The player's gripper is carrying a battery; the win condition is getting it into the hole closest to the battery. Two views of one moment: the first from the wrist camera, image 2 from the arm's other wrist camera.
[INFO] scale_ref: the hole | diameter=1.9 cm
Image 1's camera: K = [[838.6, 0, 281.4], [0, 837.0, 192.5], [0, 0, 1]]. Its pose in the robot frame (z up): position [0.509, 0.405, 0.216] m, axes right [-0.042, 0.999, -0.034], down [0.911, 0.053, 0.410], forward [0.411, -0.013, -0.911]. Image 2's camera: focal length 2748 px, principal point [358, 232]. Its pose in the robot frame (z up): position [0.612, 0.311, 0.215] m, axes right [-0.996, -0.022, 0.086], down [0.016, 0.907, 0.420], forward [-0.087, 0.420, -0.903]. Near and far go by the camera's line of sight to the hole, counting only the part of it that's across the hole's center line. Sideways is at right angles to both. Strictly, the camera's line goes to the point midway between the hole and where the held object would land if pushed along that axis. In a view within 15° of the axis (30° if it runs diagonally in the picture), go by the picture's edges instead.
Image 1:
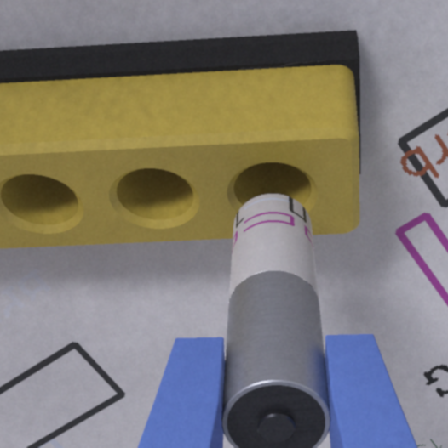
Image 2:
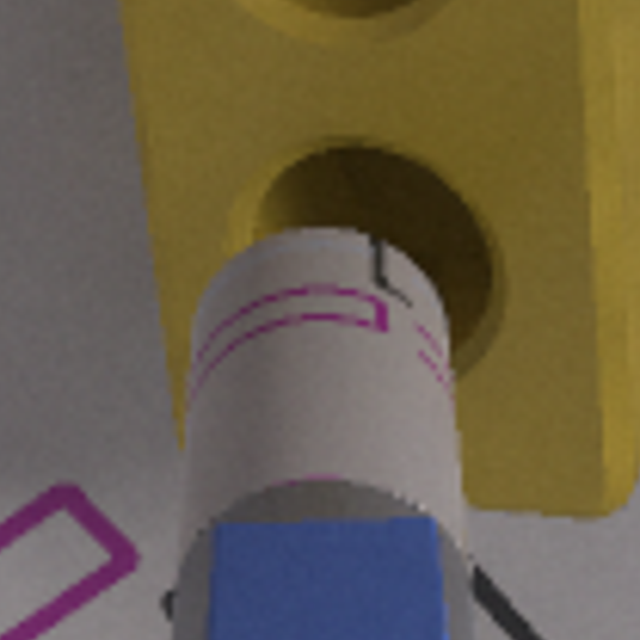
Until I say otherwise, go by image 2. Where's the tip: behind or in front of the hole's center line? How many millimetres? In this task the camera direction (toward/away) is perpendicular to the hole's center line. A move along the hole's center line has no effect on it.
Behind, 0.1 mm
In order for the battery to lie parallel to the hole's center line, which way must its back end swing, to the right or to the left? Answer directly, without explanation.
Left
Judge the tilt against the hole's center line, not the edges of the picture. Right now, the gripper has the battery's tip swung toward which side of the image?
Left
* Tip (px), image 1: [272, 227]
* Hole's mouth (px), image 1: [272, 194]
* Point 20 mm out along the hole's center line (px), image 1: [271, 258]
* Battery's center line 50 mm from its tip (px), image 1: [275, 365]
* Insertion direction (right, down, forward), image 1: [0.00, -0.74, 0.68]
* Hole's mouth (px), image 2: [364, 270]
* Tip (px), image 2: [319, 337]
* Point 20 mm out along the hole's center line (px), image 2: [273, 399]
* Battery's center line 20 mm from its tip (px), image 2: [321, 492]
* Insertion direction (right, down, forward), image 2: [0.31, -0.43, 0.85]
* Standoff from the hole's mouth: 10.6 mm
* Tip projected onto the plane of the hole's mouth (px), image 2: [365, 272]
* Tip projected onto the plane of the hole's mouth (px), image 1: [273, 193]
